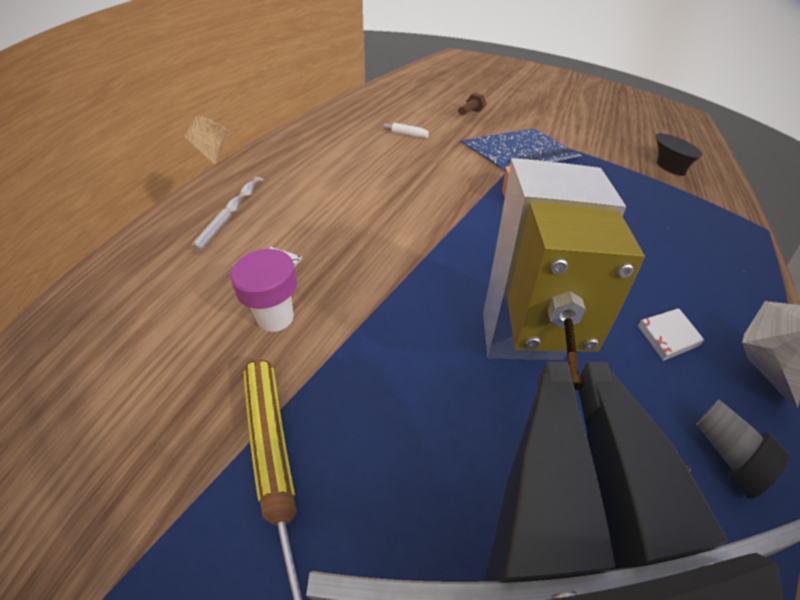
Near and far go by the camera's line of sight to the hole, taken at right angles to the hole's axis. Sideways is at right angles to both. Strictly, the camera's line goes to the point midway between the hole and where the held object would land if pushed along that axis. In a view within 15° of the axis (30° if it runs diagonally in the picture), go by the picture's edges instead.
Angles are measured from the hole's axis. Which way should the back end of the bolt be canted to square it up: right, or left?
It should be canted right.
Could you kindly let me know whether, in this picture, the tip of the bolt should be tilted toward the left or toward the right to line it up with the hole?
The tip should be tilted toward the left.
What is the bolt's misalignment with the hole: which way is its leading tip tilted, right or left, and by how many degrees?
Right, 7 degrees
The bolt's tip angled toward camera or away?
toward
